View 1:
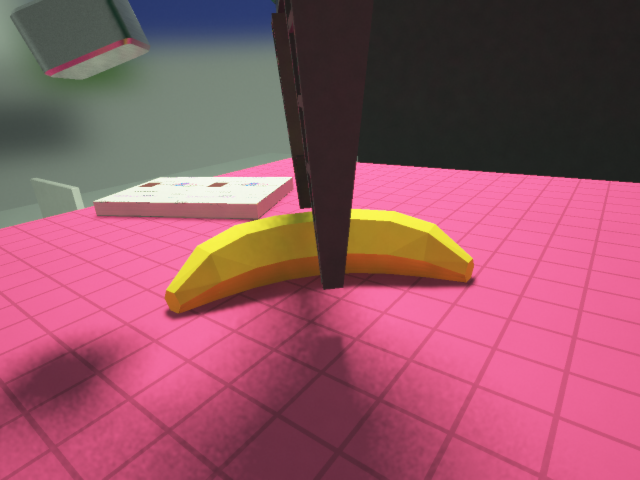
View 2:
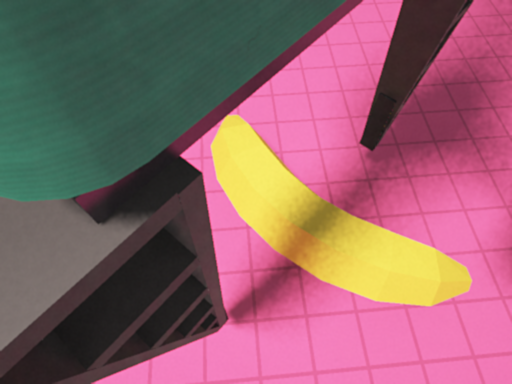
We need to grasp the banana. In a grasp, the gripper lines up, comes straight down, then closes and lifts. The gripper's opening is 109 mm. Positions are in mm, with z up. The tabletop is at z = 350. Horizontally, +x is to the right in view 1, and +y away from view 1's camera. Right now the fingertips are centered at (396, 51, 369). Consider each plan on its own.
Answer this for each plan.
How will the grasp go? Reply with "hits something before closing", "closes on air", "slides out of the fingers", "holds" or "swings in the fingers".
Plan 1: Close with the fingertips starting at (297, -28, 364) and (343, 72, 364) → closes on air
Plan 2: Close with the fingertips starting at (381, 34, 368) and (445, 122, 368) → hits something before closing
